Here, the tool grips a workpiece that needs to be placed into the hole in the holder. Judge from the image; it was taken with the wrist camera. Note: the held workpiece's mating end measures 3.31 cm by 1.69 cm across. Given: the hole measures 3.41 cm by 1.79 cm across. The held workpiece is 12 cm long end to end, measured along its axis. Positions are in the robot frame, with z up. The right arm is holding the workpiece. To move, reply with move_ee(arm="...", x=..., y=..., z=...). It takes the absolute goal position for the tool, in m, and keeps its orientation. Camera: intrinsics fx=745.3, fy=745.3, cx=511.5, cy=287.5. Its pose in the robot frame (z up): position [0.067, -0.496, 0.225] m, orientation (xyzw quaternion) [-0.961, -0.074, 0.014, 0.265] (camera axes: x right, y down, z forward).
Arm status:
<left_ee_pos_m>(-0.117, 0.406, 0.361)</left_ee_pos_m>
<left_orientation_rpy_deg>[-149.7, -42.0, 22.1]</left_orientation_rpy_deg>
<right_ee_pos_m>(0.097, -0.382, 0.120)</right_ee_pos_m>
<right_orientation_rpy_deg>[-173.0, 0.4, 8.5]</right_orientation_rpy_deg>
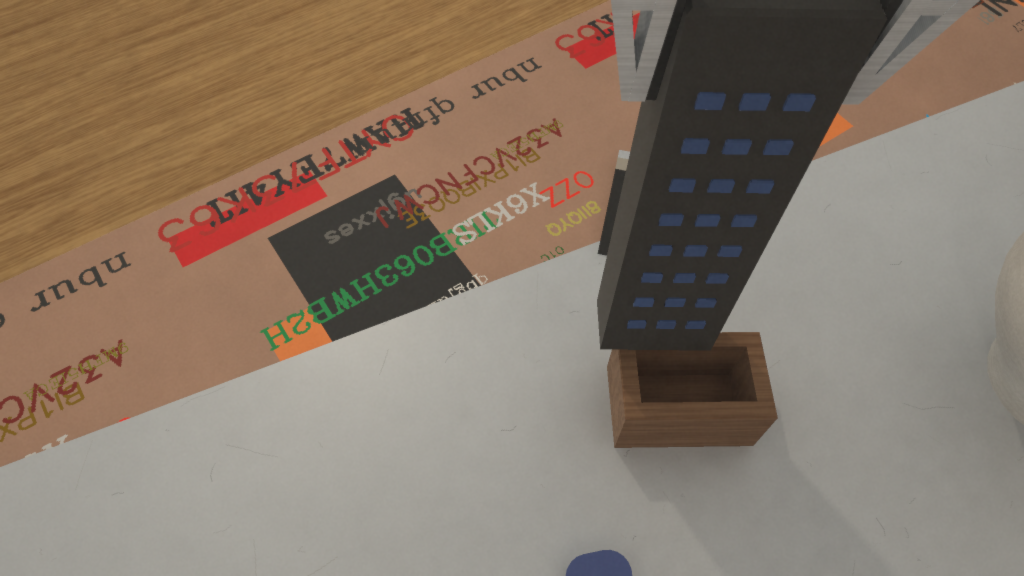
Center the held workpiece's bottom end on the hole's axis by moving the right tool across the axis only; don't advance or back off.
move_ee(arm="right", x=0.111, y=-0.395, z=0.120)
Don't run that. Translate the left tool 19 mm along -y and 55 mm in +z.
move_ee(arm="left", x=-0.117, y=0.387, z=0.416)
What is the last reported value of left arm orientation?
[-149.7, -42.0, 22.1]
